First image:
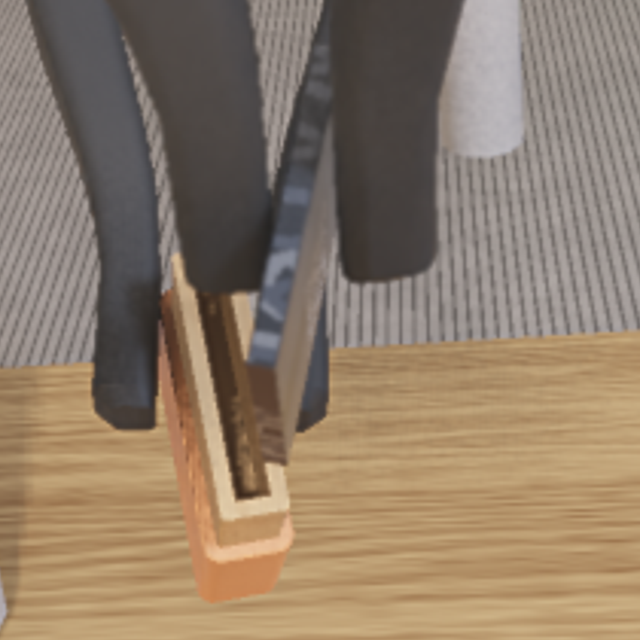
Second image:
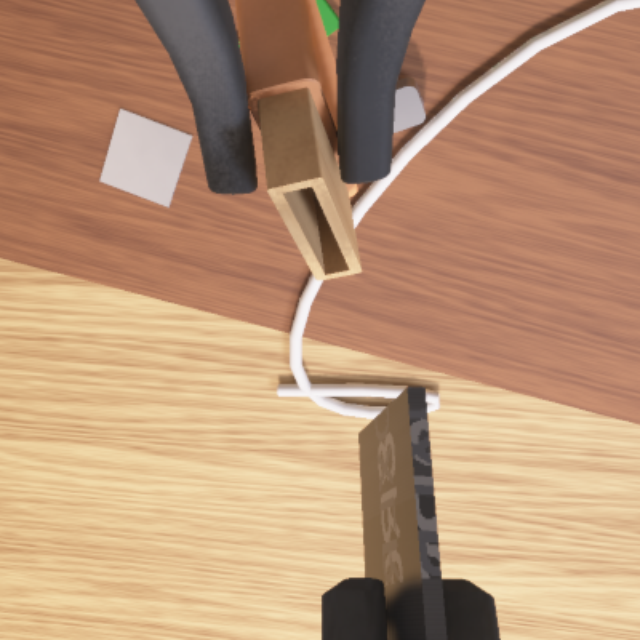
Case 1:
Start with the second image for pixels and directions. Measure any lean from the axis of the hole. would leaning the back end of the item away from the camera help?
no

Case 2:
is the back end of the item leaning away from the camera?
yes

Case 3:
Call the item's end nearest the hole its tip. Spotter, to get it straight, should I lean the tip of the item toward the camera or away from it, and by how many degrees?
Away from the camera, 2°

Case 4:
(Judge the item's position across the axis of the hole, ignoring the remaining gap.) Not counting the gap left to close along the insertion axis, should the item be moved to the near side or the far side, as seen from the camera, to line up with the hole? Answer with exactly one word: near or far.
near

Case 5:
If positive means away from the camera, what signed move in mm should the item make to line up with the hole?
-4 mm

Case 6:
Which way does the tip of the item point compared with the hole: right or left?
Right

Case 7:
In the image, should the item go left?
Yes

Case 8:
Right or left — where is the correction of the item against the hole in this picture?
Left
